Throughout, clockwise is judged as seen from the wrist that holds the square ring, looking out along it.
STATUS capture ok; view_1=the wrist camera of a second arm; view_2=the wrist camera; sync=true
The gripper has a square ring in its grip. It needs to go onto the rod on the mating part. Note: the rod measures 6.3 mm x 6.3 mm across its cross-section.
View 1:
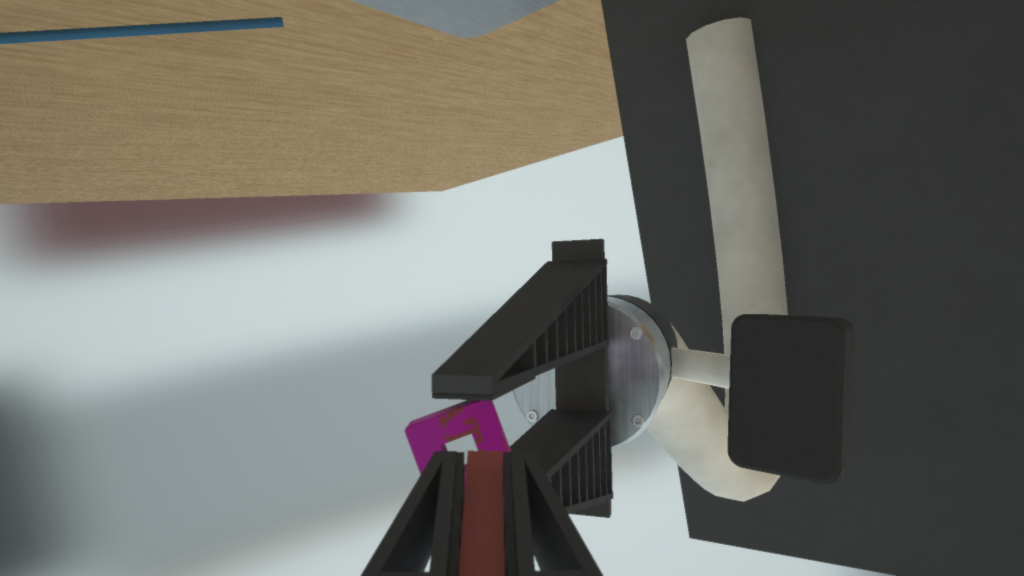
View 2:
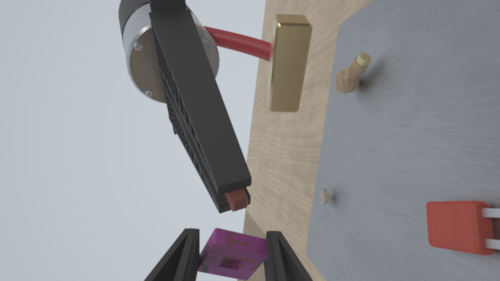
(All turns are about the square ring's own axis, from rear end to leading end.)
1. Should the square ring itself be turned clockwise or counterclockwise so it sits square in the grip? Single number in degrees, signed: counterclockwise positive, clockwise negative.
19
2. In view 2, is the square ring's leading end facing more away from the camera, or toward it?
away
